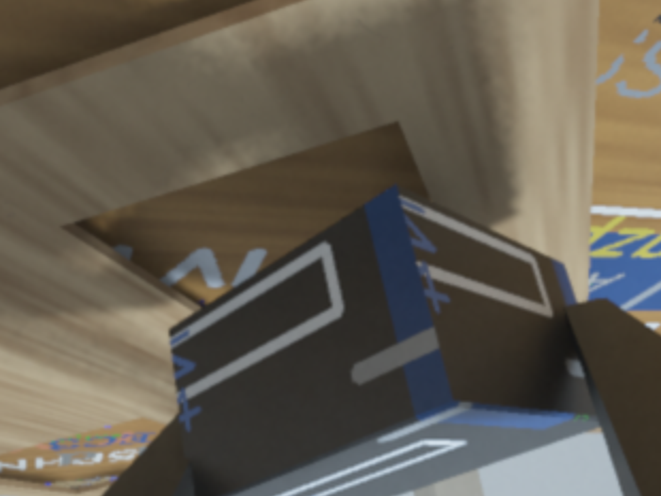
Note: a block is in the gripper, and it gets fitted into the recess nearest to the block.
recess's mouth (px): [289, 247]
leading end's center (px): [374, 292]
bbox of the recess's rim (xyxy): [59, 120, 456, 328]
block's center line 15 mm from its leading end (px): [395, 379]
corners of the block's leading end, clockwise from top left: [172, 326], [394, 184], [559, 261], [362, 357]
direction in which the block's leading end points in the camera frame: [-0.22, -0.91, 0.34]
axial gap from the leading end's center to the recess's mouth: 12.2 mm
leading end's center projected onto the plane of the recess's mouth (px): [361, 225]
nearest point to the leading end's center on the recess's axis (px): [299, 313]
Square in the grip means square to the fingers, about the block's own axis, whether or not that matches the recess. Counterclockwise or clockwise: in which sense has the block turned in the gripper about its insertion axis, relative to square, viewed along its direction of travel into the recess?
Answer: Counterclockwise
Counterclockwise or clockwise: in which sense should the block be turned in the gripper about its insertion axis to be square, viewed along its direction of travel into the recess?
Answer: Clockwise
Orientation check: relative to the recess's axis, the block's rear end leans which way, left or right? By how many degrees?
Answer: right, 2 deg
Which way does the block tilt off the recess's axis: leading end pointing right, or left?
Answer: left
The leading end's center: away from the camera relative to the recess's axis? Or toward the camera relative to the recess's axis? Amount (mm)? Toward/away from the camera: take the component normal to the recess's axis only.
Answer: toward, 3.4 mm
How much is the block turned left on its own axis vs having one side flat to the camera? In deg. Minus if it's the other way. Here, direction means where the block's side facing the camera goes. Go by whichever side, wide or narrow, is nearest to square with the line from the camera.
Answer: 35
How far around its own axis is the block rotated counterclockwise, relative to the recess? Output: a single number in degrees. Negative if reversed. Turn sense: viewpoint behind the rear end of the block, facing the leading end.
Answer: 25
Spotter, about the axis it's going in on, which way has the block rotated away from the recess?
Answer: Counterclockwise
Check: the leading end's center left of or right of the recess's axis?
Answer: right
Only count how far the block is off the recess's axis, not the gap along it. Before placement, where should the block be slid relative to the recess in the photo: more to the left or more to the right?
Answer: It should be slid more to the left.
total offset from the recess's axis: 13.0 mm
